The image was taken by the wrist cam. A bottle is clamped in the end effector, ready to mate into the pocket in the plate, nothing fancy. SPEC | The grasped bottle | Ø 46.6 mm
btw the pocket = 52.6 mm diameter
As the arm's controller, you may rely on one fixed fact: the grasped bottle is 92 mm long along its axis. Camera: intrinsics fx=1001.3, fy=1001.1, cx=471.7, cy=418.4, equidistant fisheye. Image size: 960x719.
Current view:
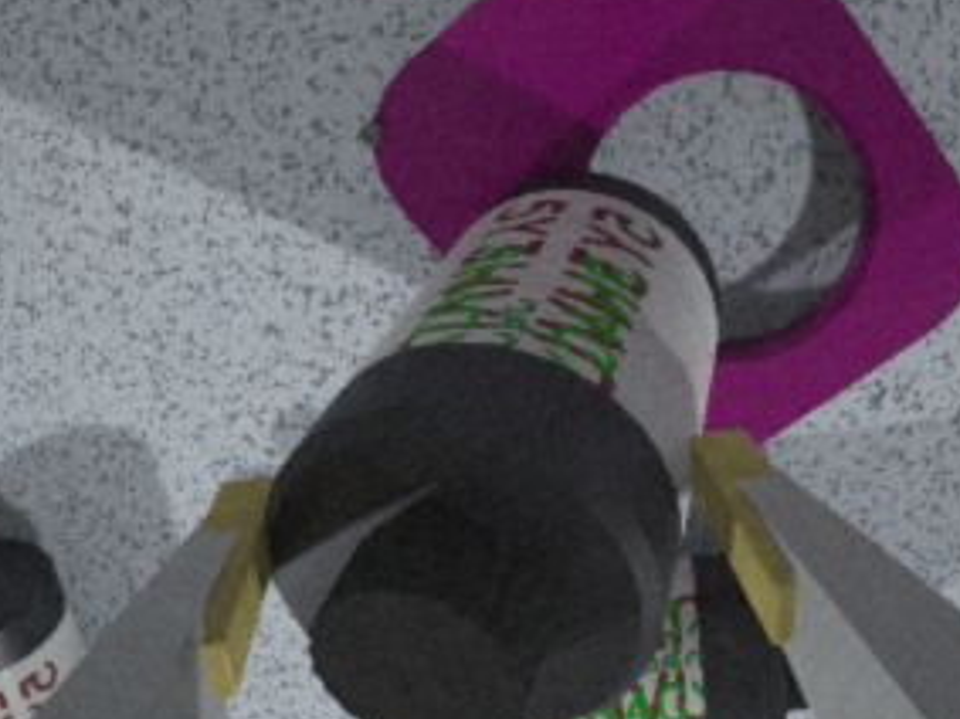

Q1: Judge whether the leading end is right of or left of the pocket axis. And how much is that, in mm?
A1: 26.5 mm left
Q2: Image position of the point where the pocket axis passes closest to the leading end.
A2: x=733, y=231
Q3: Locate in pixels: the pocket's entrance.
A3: x=728, y=219
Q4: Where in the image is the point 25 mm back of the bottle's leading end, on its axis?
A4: x=558, y=362
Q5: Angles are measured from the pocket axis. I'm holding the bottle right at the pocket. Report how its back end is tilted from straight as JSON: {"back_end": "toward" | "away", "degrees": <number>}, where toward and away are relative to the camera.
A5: {"back_end": "away", "degrees": 3}
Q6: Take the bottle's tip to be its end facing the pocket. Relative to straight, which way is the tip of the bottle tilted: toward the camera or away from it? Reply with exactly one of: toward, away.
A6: toward
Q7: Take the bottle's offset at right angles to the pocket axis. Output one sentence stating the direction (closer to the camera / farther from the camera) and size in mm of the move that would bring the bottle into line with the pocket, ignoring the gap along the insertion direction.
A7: Move it 7.7 mm closer to the camera.
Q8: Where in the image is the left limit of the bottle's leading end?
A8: x=473, y=304
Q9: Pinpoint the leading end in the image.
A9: x=588, y=295
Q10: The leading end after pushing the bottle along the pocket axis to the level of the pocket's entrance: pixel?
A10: x=589, y=280
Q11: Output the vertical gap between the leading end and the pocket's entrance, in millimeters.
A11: 7.9
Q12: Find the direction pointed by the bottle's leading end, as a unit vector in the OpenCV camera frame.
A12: [0.28, -0.51, 0.81]
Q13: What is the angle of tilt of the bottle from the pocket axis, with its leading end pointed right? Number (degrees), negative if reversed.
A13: 10
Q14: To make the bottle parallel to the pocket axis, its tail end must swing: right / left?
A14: right
